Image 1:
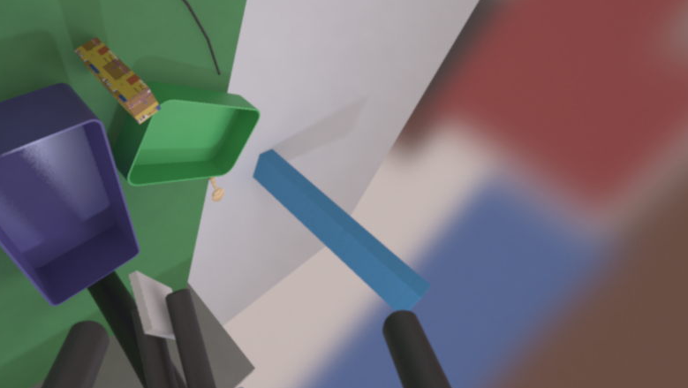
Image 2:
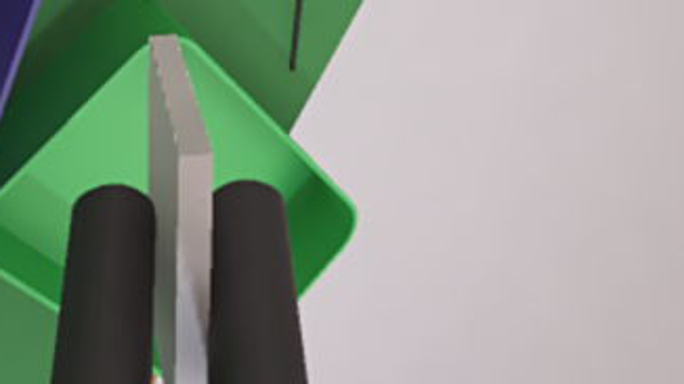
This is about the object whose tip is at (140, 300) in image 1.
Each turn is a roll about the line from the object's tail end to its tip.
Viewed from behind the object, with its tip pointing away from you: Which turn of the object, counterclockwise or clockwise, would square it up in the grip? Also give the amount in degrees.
9° counterclockwise
